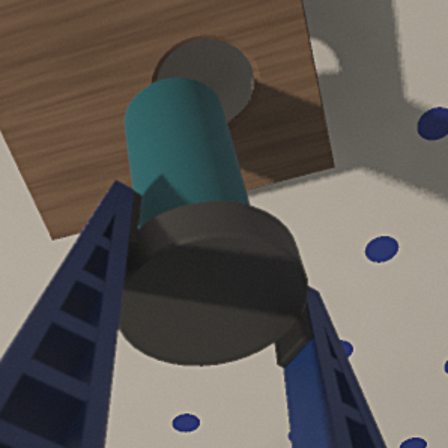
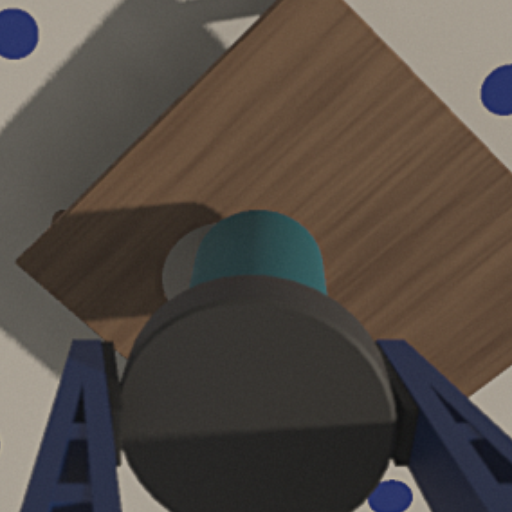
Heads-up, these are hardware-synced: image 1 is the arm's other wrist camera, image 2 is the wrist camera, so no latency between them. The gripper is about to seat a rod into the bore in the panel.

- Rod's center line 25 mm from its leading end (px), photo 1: (188, 192)
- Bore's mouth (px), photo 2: (222, 280)
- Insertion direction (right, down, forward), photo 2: [0.09, -0.39, 0.92]
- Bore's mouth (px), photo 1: (206, 87)
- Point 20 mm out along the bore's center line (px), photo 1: (212, 132)
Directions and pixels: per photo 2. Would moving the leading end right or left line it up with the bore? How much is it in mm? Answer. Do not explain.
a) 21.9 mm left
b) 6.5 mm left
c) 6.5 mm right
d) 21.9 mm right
b
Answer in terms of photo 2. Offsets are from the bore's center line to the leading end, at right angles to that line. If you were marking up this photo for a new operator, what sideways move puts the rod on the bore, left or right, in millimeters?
Left, 6.5 mm
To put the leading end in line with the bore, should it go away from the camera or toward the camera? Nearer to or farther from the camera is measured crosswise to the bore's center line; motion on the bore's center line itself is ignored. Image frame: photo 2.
Away
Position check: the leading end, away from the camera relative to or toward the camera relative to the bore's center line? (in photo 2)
Toward
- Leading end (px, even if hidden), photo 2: (257, 267)
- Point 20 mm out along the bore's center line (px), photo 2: (233, 332)
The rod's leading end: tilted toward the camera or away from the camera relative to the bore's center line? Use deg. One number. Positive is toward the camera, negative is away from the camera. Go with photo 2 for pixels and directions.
-5
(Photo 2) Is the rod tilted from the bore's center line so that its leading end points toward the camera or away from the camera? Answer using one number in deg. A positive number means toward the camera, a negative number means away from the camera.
-5
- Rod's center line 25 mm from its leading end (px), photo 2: (255, 326)
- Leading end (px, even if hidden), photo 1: (173, 117)
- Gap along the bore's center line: 8.0 mm
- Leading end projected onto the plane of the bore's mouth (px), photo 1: (172, 100)
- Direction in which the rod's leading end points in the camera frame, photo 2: [0.22, -0.33, 0.92]
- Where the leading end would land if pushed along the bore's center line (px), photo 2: (252, 248)
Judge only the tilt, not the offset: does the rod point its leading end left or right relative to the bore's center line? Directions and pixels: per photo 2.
Right
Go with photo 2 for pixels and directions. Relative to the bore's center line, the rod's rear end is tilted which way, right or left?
Left
